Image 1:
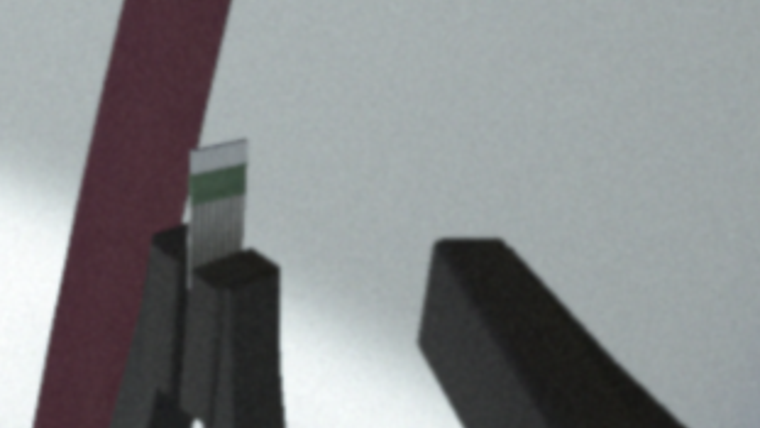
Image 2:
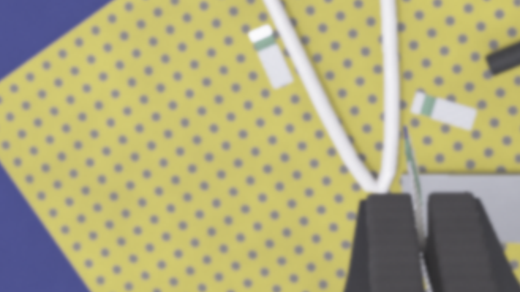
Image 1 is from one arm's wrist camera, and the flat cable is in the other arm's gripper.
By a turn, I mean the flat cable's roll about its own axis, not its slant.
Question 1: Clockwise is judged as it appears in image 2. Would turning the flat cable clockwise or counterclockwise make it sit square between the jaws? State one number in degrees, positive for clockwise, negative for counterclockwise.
13

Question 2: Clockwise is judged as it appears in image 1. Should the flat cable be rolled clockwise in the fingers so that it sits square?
No
